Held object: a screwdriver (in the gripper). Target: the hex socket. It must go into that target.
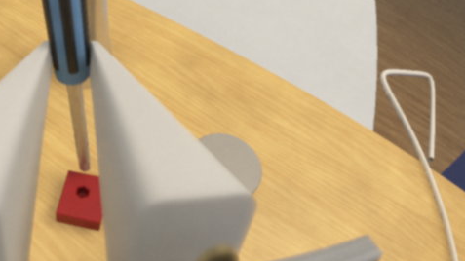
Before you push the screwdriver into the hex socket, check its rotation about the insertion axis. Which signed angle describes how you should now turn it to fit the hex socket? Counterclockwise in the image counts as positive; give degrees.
-13°
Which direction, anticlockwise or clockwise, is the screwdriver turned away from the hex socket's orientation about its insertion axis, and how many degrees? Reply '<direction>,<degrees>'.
anticlockwise,13
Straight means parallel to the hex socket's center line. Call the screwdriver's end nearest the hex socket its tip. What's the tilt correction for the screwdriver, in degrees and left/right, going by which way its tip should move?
6° left
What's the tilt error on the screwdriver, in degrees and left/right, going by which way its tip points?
6° right
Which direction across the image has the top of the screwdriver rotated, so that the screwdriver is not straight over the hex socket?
Left
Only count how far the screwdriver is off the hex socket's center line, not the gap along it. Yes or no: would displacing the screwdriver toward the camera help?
Yes
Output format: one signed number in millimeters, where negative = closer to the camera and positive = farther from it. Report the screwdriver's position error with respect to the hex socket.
15.3
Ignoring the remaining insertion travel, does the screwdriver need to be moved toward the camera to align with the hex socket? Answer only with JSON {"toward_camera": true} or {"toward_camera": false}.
{"toward_camera": true}
